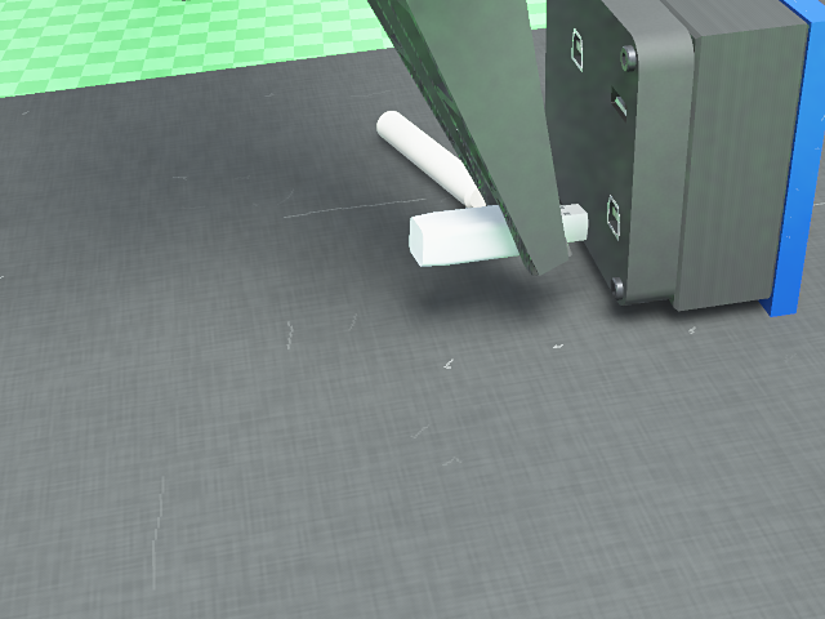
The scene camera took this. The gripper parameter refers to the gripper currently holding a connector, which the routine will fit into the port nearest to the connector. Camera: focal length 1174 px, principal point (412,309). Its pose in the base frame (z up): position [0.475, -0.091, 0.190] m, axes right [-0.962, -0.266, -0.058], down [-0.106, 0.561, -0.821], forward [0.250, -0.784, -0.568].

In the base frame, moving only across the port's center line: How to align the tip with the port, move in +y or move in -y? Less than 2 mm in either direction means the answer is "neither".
neither
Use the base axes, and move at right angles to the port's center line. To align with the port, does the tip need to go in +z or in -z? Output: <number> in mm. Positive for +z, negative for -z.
0.0
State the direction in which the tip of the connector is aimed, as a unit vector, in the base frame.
[-0.83, -0.55, -0.10]
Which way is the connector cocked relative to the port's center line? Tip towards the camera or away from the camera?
Away
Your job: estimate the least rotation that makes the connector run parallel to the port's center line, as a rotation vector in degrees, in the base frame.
[-3, 5, -9]
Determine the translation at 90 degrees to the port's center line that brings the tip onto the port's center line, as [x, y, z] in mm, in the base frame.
[0.0, 0.0, 0.0]
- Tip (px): (582,220)
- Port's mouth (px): (613,216)
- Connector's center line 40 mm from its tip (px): (439,238)
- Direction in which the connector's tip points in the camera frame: [0.95, -0.14, 0.28]
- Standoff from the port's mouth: 8.7 mm
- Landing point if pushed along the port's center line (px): (613,216)
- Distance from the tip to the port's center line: 0.0 mm
